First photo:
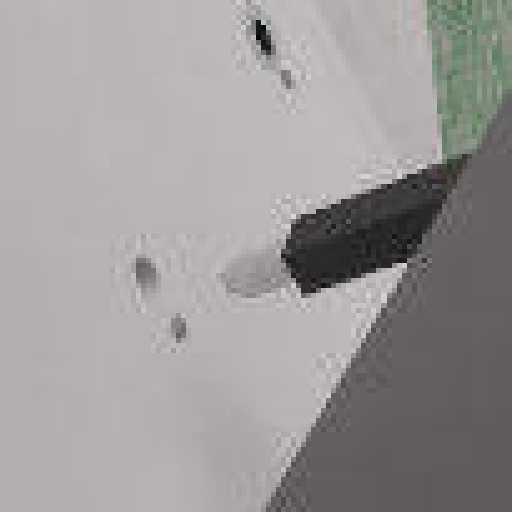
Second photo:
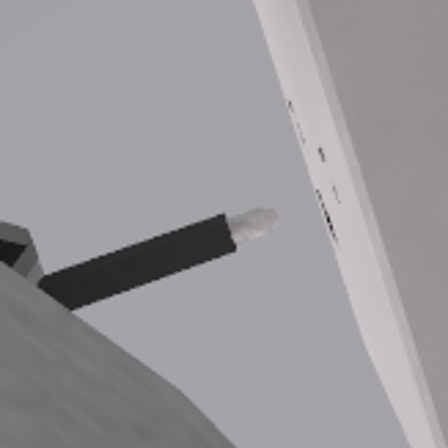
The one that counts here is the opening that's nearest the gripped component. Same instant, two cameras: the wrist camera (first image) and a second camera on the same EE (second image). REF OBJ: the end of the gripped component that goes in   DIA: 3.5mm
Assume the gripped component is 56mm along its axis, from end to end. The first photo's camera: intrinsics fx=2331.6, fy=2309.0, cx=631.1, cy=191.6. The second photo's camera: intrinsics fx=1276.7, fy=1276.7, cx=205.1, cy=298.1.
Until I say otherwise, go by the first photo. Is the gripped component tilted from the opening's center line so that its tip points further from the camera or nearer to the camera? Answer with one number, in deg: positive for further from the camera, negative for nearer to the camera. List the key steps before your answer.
If it were straight, the gripped component would be seen about 67° from end-on
It's seen about 66° from end-on
Its tail end leans 67 - 66 = 1° nearer to the camera, so its tip points further from the camera
=> 1

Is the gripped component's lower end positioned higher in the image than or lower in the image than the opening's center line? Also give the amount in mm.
lower, 2.2 mm

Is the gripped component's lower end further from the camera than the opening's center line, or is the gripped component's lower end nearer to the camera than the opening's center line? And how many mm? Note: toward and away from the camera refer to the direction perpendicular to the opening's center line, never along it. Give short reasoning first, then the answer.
The first photo: tip at [227, 283], opening at [147, 279]
The second photo: tip at [277, 215], opening at [334, 189]
Let g be the gap along the axis, d the offset away from the first photo's camera, and s the offset downward in the first photo
s ≈ 2.2 mm
In the first photo it looks 5.5 mm out along the axis: 0.91 g + 0.42 d = 5.5
In the second photo it looks 0.8 mm across the axis (down is positive): -0.6 d - 0.8 s = 0.8
Solving: g = 8.0 mm, d = -4.3 mm
=> nearer, 4.3 mm
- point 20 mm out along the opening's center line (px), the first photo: [377, 200]
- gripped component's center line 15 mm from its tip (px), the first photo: [404, 219]
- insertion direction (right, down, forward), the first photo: [-0.92, 0.31, 0.23]
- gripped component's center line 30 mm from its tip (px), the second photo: [54, 294]
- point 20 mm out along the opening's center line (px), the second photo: [187, 239]
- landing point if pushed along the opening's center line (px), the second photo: [338, 194]
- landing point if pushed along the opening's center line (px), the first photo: [134, 314]
